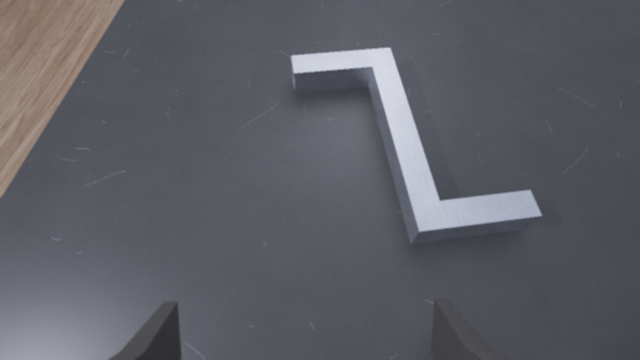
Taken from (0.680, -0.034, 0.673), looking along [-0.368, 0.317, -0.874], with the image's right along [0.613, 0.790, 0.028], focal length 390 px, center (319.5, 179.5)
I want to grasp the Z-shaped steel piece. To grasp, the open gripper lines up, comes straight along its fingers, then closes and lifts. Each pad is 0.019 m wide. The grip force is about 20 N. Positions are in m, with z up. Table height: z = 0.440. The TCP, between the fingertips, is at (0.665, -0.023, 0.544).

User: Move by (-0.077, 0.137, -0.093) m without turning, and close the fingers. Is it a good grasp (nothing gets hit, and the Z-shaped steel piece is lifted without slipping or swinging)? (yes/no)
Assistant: yes

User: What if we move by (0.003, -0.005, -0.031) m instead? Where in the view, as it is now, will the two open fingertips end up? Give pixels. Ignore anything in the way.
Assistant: (196, 357) and (405, 353)

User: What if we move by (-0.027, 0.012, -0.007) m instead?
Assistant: (178, 247) and (396, 246)

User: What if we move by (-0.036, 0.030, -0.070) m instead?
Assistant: (236, 255) and (385, 254)

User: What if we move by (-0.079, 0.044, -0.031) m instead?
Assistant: (201, 145) and (362, 145)

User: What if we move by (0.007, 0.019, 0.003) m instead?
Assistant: (242, 308) and (491, 305)

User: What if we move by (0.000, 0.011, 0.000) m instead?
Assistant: (211, 307) and (456, 304)

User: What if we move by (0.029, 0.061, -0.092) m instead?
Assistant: (356, 327) and (500, 325)
